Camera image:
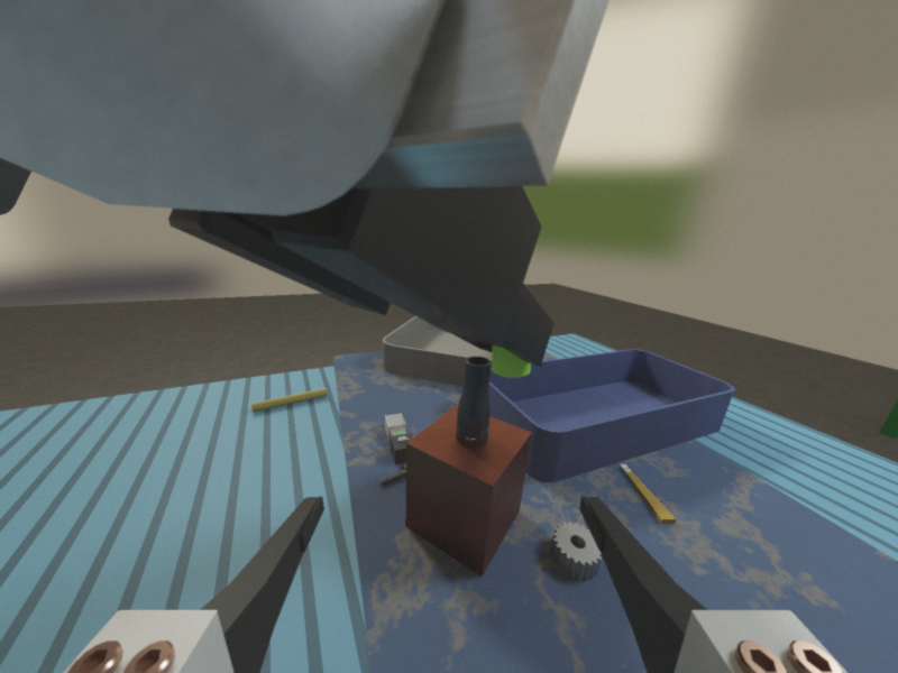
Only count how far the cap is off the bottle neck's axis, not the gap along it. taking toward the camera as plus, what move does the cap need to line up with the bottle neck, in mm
-9 mm
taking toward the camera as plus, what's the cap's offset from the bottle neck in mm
+9 mm
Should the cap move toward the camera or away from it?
away
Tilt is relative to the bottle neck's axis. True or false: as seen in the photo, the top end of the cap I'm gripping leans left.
True
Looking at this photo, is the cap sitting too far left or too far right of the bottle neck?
It's sitting too far right.
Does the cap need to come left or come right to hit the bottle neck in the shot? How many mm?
Left, 16 mm
